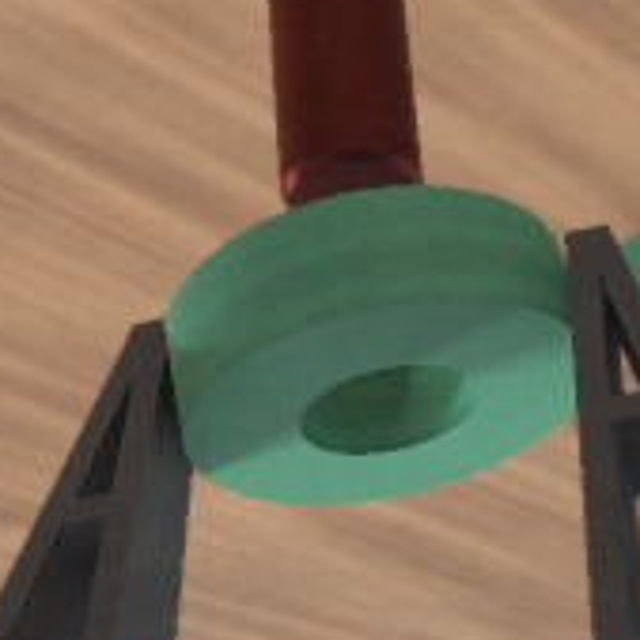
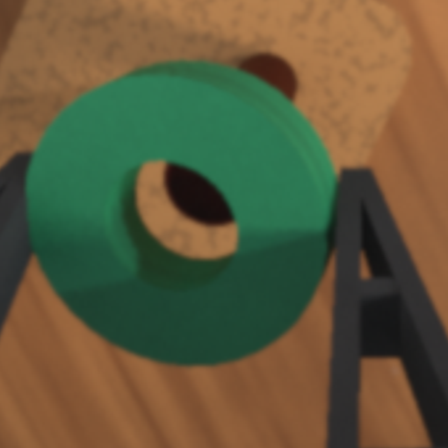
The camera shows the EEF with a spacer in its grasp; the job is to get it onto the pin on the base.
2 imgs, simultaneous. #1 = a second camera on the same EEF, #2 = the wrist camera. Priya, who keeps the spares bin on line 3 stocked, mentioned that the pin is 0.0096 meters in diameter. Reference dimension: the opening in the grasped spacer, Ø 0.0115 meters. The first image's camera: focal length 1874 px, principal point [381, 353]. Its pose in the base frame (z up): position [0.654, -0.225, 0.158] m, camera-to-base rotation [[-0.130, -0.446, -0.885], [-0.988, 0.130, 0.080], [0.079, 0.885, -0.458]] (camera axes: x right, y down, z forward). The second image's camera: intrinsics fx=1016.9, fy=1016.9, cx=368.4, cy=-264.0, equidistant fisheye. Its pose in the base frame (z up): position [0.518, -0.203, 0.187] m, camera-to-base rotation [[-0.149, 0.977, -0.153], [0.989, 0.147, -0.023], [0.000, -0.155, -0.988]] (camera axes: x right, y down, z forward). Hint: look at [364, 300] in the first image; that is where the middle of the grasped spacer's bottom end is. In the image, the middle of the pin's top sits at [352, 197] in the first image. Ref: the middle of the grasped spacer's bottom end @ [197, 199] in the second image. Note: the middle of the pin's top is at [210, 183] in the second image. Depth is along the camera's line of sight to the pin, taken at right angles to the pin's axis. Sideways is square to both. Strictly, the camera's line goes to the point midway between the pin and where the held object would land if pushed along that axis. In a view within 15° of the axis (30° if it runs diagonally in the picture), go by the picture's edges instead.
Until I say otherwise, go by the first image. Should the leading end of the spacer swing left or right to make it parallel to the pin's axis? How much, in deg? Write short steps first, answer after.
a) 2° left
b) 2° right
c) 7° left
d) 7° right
Leading end at [364, 300]
10 mm back along its center line: [395, 434]
If it were straight, that would be at [376, 439]
The difference has a component of 18.7 px right
At about 16.03 px/mm, that's 18.7 / 16.03 = 1.2 mm
Its rear end leans asin(1.2 / 10) = 7° that way, so its leading end points left
So: d

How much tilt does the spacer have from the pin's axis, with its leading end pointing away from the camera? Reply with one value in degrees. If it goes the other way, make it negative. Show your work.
If it were straight, the spacer would be seen about 61° from end-on
It's seen about 60° from end-on
Its rear end leans 61 - 60 = 1° toward the camera, so its leading end points away from the camera
So: 1

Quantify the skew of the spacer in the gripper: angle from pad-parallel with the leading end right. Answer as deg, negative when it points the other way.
-7
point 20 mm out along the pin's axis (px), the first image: [376, 470]
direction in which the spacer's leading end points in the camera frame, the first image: [-0.19, -0.86, 0.48]
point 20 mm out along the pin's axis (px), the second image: [172, 251]
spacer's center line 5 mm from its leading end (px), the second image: [180, 215]
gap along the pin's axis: 7.6 mm
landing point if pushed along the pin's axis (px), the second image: [210, 177]
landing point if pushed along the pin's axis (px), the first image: [356, 201]
